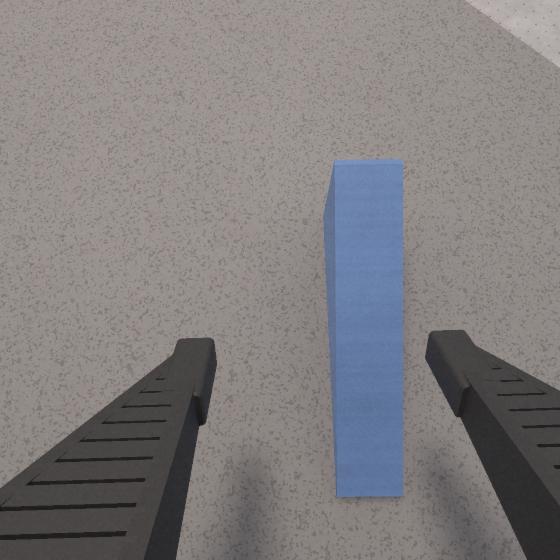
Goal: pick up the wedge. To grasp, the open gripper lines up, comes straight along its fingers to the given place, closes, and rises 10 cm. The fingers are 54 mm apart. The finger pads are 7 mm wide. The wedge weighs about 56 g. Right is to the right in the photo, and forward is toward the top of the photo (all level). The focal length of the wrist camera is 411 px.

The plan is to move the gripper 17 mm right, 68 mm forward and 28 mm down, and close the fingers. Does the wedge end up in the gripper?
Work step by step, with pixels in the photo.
Open fingertips: [283, 178] and [429, 173]
Their height above the table: 33 mm
Way in: clear.
The fingers overlap it by 13 mm from their tips.
Width at the pads: 22 mm
Once gripped, the pads press on it head-on.
Weight: about 56 g
Center of mass: [361, 292]
The pads can hold that.
Answer: Yes.

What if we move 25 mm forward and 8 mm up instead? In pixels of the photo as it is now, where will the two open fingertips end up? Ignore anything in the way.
[215, 248] and [425, 242]

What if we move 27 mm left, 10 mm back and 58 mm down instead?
[169, 398] and [310, 394]
